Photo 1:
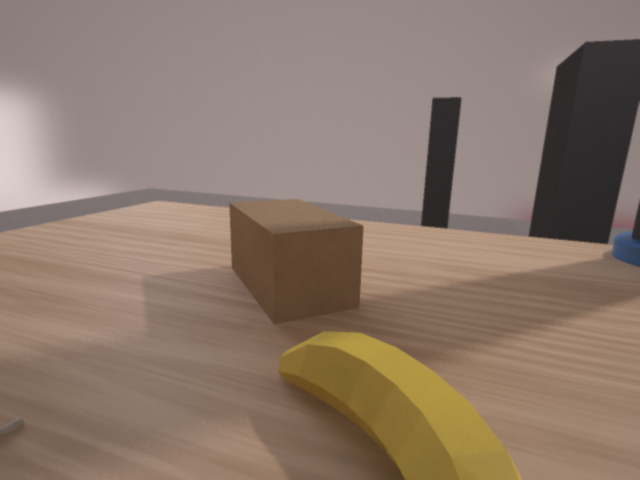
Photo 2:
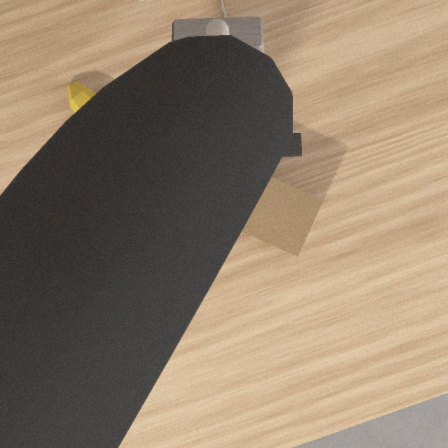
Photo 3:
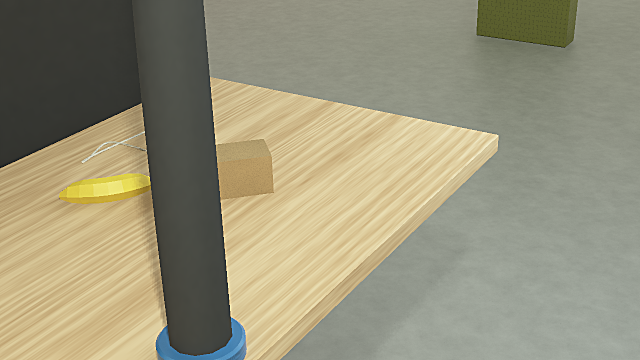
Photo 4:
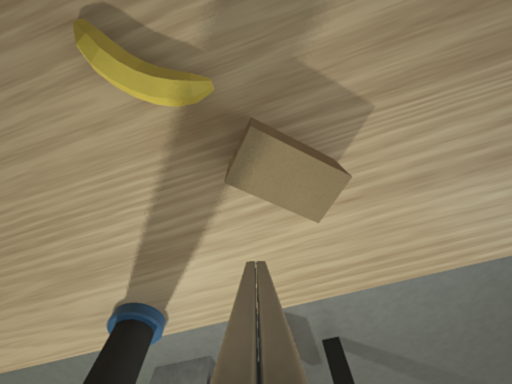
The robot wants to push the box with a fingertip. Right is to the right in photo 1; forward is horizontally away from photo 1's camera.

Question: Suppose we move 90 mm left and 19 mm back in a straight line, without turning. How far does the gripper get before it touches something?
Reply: All the way
